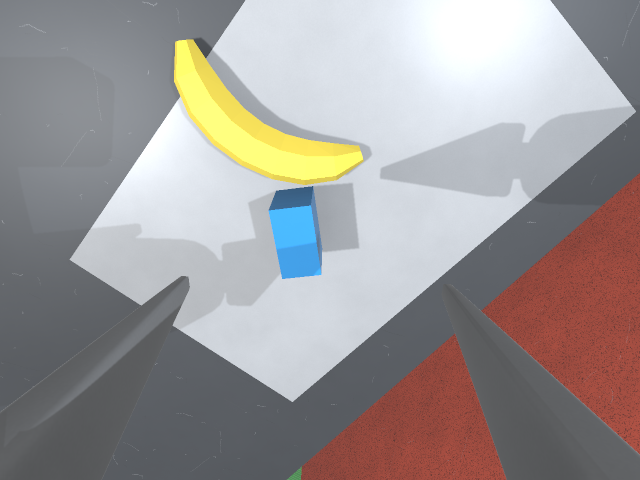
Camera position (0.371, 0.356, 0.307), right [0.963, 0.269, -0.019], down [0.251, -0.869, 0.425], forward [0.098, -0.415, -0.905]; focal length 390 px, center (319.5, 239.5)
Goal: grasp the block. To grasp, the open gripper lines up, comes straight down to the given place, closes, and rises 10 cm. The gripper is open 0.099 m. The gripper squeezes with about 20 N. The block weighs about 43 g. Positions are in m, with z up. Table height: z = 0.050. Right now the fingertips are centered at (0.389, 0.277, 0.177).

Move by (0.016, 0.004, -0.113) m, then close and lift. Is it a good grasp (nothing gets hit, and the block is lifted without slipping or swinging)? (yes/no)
no

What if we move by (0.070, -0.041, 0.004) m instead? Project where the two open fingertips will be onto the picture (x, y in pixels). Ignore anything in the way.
(331, 402) and (555, 409)

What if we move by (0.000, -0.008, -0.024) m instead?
(204, 268) and (421, 274)

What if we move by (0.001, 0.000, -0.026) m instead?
(209, 252) and (428, 258)

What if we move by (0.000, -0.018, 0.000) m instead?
(183, 317) and (425, 324)

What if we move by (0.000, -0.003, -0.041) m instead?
(215, 243) and (418, 249)

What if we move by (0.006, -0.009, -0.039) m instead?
(225, 258) and (426, 264)

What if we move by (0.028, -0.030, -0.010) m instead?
(248, 339) and (467, 345)

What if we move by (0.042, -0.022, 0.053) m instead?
(261, 467) and (590, 478)
